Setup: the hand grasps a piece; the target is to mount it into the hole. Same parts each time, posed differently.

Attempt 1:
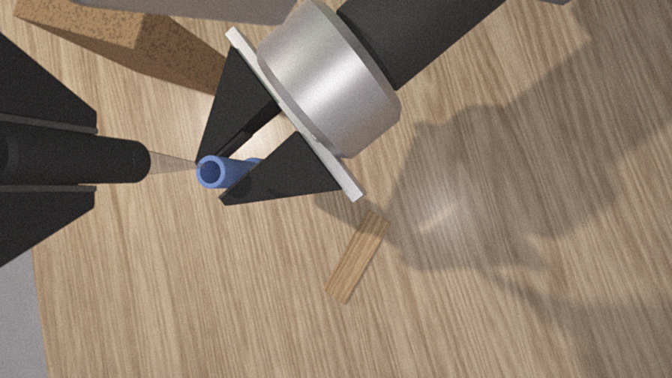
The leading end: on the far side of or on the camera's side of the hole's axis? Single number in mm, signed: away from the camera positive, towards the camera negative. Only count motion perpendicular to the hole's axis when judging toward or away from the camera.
-4

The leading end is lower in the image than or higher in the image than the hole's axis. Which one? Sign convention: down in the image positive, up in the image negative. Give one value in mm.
-2

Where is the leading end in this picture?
(203, 166)

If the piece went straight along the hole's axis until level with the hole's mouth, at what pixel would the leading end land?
(218, 167)

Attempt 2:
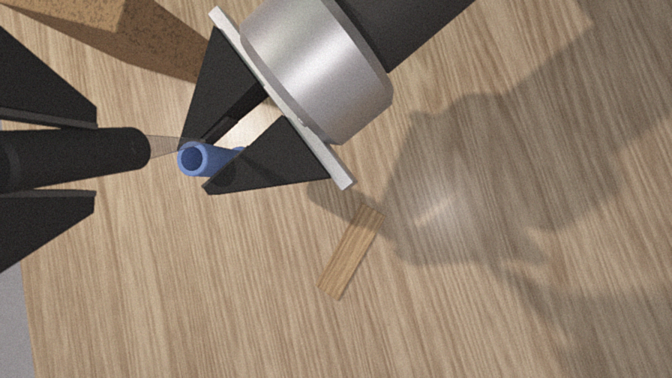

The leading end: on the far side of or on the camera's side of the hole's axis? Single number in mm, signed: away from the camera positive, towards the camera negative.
-6

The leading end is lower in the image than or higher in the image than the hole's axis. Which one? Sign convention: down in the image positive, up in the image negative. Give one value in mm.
-7

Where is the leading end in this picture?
(203, 141)

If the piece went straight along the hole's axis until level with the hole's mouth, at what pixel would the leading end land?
(207, 142)

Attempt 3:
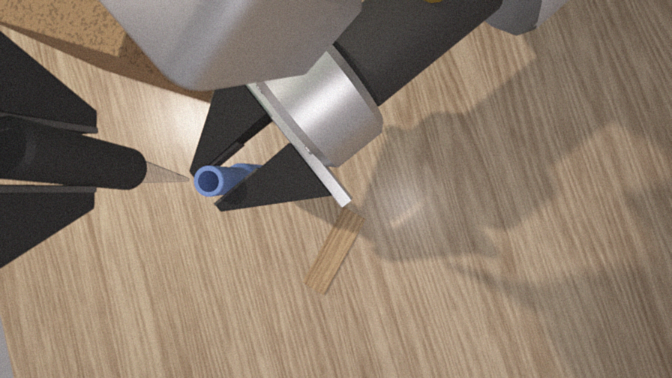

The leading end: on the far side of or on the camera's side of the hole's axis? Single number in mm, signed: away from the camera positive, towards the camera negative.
-1

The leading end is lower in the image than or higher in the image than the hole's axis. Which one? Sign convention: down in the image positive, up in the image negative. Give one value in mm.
-1

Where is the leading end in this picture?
(187, 179)

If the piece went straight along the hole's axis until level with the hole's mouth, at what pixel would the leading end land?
(210, 179)

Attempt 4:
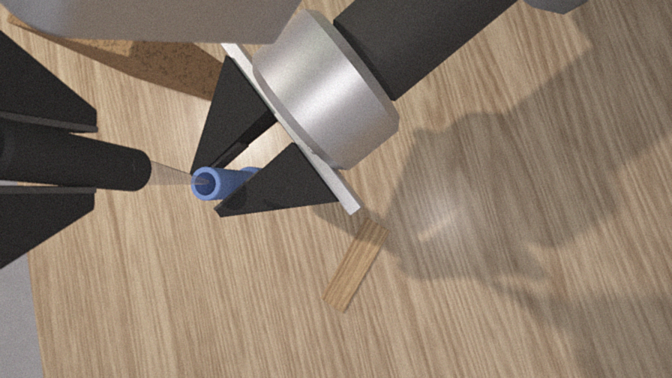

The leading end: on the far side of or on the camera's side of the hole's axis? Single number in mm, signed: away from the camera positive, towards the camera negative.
-6

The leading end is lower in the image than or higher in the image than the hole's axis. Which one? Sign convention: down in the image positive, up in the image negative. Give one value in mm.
-1

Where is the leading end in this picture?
(207, 182)

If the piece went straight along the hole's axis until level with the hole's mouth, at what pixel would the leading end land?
(218, 182)

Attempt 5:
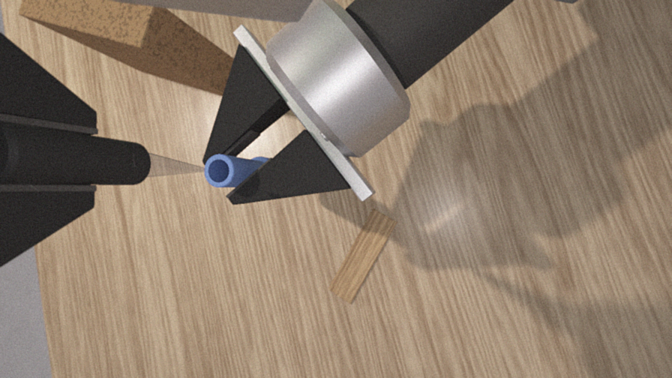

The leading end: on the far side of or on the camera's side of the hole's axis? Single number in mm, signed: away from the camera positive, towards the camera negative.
0

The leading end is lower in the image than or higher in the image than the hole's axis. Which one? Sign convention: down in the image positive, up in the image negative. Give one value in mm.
0

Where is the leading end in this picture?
(203, 169)

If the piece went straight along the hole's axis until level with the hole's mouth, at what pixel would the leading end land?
(218, 170)

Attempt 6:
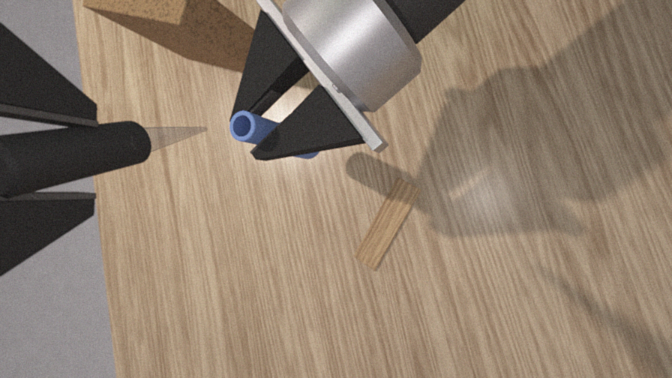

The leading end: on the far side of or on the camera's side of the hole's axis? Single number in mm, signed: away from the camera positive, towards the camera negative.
-4

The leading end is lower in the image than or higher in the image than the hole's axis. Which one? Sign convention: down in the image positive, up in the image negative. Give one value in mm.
5

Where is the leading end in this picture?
(205, 128)

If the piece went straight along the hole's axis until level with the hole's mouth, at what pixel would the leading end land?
(246, 138)

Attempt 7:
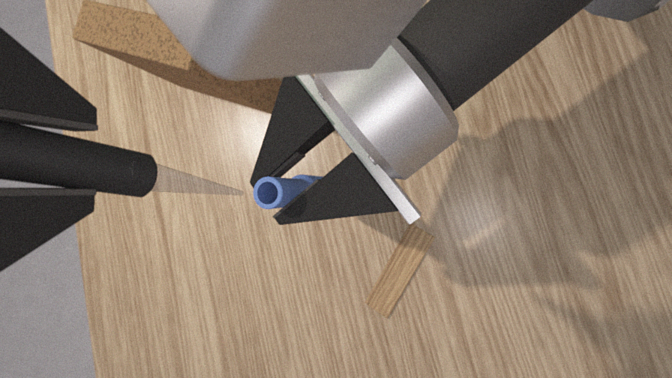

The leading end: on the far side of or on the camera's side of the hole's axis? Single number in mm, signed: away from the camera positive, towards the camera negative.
-1

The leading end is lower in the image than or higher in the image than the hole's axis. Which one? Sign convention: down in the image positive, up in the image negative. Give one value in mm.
0

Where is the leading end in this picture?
(241, 193)

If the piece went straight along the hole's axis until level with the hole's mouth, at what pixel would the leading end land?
(270, 192)
